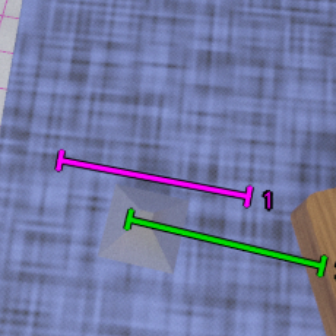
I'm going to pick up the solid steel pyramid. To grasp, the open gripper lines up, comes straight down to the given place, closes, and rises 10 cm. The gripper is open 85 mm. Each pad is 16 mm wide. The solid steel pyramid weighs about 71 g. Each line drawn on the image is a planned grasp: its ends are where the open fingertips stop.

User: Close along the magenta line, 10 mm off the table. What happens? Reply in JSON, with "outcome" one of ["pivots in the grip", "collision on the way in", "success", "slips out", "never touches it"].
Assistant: {"outcome": "never touches it"}
